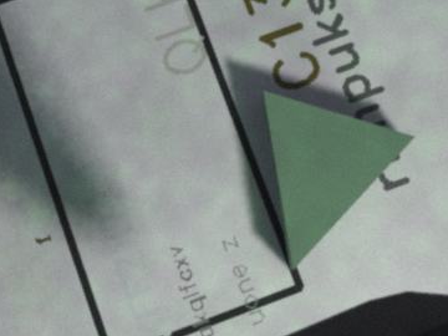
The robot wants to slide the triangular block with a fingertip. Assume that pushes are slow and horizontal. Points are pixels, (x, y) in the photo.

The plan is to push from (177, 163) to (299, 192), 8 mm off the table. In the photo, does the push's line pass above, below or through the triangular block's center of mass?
Below it

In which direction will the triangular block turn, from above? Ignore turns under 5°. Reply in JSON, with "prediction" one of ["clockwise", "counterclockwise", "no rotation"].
{"prediction": "counterclockwise"}
